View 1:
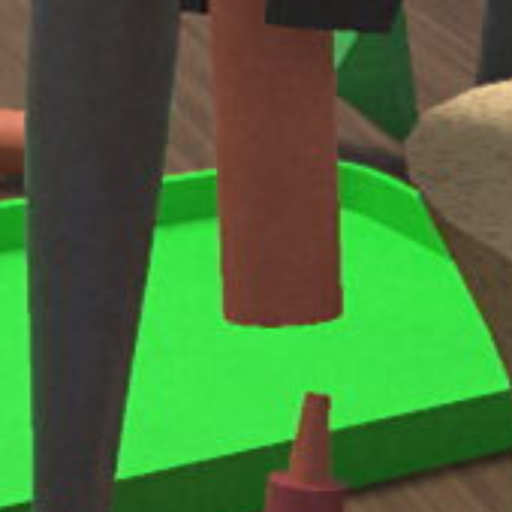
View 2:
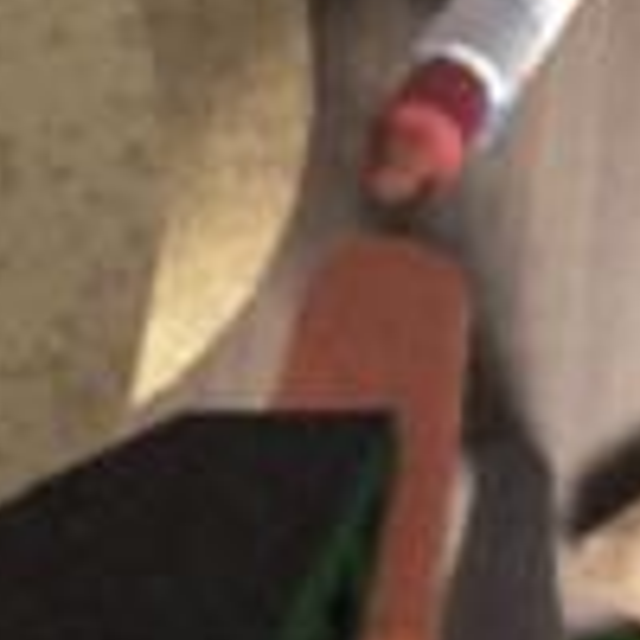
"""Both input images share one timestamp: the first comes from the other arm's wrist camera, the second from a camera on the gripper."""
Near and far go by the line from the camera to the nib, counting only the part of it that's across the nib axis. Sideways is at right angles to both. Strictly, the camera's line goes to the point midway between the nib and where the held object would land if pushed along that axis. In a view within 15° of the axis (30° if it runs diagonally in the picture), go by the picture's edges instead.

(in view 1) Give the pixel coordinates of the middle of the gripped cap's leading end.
[282, 317]

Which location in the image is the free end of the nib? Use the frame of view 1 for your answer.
[317, 395]

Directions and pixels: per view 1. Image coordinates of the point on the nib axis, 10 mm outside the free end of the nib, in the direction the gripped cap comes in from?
[327, 311]

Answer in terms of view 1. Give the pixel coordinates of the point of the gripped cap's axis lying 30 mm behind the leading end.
[273, 66]

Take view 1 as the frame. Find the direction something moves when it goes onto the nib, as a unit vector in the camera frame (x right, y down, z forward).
[-0.10, 0.99, 0.14]

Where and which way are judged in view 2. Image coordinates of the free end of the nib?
[391, 186]

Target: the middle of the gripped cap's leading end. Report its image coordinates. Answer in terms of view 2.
[386, 310]

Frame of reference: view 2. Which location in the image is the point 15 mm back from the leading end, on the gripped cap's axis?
[367, 402]

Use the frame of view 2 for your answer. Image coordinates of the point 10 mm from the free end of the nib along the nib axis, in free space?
[364, 227]

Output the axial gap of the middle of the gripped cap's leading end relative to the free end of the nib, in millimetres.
7 mm

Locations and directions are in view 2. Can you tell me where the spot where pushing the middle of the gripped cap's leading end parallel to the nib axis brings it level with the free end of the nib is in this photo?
[404, 275]

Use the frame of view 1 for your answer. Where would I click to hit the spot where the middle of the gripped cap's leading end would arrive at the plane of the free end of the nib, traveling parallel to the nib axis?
[276, 378]

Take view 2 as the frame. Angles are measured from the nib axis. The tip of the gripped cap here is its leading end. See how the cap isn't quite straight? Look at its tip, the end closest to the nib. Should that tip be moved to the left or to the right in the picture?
Right

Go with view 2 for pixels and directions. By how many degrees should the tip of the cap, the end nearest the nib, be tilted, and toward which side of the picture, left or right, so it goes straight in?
8.3° to the right

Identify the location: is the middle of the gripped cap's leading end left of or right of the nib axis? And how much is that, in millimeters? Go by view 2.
Right, 5 mm

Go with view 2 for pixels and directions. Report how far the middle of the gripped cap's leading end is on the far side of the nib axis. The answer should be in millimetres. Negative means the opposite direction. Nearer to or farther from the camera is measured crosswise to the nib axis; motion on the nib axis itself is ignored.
7
